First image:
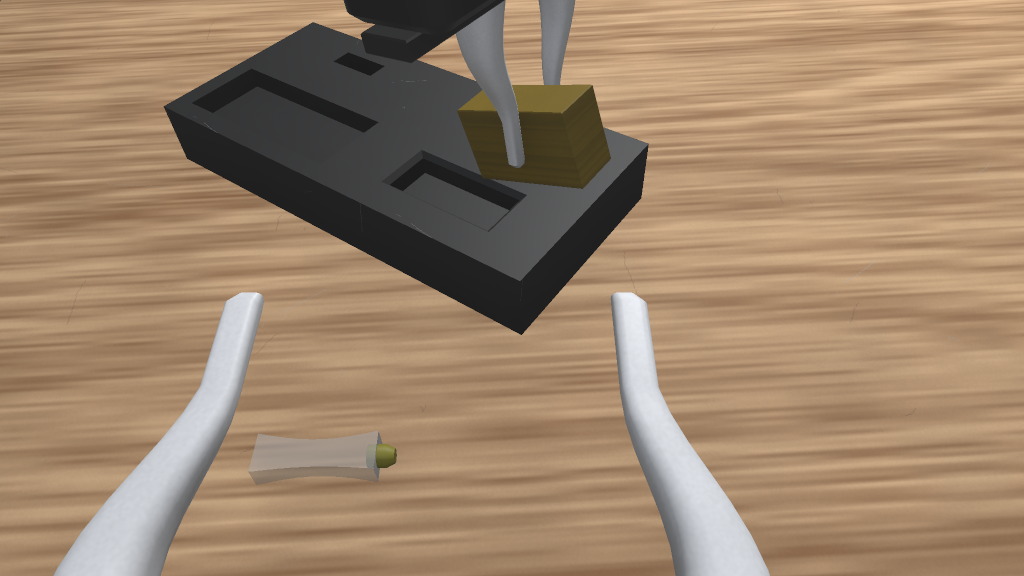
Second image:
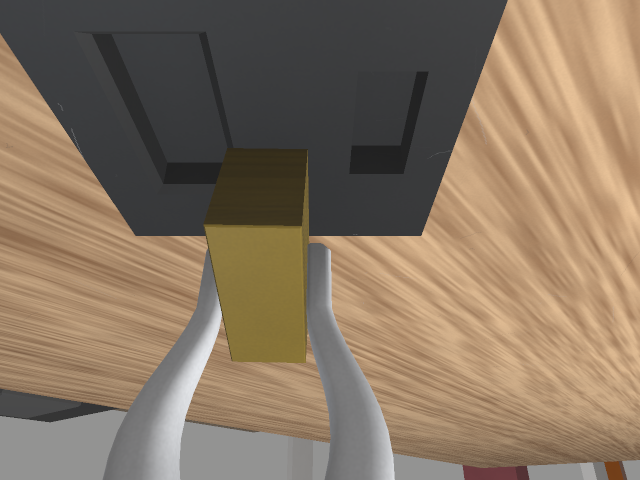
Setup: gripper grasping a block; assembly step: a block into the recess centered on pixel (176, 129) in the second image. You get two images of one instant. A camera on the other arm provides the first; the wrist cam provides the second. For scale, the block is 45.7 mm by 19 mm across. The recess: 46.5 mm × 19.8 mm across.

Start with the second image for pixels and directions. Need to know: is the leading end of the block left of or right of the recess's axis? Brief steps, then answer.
Leading end at [273, 222], recess at [176, 129]
Gap along the axis ≈ 7.5 mm
Pushed straight in, it lands at [274, 199]
Its miss has a component of 104.8 px right
Scale that way ≈ 4.09 px/mm
Offset = 104.8 / 4.09 = 25.6 mm
Answer: right

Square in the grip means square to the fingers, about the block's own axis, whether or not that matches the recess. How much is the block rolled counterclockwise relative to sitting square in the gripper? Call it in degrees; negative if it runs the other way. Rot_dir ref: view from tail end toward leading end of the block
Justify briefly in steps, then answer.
Across its leading end, its midline runs from [238, 221] to [309, 222]
Square in the fingers, that would run from [238, 221] to [309, 222]
So it's rolled about 0°
Answer: 0

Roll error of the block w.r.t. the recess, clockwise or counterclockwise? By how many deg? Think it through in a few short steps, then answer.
Across its leading end, its midline runs from [238, 221] to [309, 222]
Matched to the recess, that would run from [238, 221] to [309, 222]
So it's rolled about 0°
Answer: 0°

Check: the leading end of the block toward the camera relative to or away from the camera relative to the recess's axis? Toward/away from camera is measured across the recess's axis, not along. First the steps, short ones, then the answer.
The second image: leading end at [273, 222], recess at [176, 129]
The first image: leading end at [544, 169], recess at [453, 188]
Let g be the gap along the axis, d the offset away from the second image's camera, and s the offset to the right in the second image
s ≈ 25.7 mm
In the second image it looks 17.6 mm out along the axis: 0.76 g + 0.64 d - 0.09 s = 17.6
In the first image it looks 3.3 mm out along the axis: 0.78 g - 0.52 d + 0.35 s = 3.3
Solving: g = 7.5 mm, d = 22.2 mm
Answer: away

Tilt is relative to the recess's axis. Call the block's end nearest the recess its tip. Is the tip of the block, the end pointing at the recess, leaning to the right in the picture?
Yes

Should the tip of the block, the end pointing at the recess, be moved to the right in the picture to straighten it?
No

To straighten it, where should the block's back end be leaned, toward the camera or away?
It should be leaned away from the camera.
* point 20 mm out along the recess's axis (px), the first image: [447, 143]
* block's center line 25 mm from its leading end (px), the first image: [525, 107]
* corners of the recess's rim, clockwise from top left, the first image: [388, 180], [422, 154], [519, 196], [487, 226]
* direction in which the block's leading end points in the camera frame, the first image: [0.30, 0.76, 0.58]
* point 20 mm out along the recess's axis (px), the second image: [161, 203]
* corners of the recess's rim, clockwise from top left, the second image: [89, 41], [197, 41], [236, 189], [162, 189]
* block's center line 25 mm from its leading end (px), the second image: [263, 292]
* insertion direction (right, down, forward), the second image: [0.00, -0.87, 0.49]
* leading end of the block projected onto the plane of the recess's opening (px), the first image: [544, 185]

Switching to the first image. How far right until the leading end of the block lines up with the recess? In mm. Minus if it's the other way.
-34.0

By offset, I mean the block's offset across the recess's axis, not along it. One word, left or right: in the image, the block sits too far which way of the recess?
right

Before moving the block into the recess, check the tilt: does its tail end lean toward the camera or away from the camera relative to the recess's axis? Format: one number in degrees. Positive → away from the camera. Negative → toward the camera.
11
